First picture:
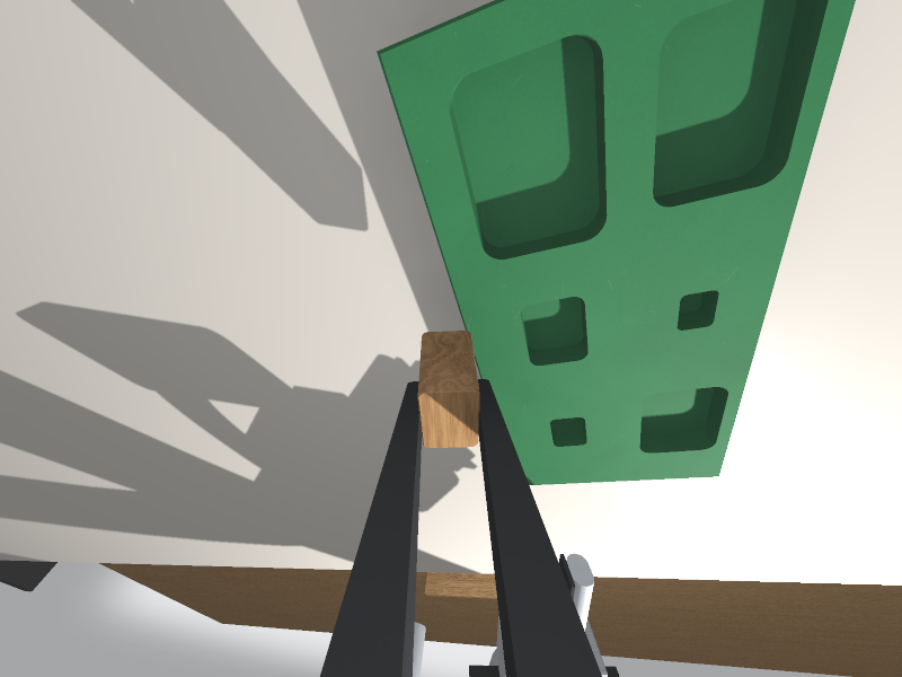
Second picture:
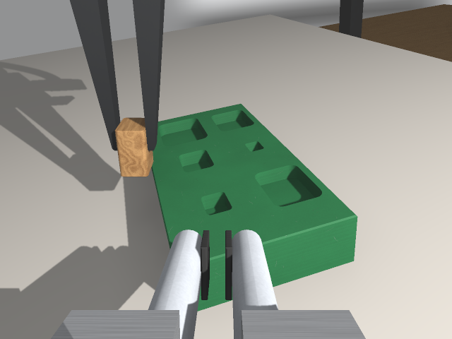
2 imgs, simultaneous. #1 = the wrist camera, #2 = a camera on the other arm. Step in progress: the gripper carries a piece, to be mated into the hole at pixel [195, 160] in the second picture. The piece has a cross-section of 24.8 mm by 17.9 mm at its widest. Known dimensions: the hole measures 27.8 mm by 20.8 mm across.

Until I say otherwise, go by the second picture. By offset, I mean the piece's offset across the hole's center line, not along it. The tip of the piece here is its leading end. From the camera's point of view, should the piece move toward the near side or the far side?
Toward the far side.
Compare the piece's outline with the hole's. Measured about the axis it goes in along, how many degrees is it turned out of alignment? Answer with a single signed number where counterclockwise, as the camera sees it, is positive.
-15 degrees
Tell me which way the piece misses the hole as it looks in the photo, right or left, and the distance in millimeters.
Left, 39 millimeters
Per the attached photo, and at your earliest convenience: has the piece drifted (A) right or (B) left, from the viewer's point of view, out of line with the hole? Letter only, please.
B
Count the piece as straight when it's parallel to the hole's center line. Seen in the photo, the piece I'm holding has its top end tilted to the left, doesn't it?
No
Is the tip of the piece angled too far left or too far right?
Too far left
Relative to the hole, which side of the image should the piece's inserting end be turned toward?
Right
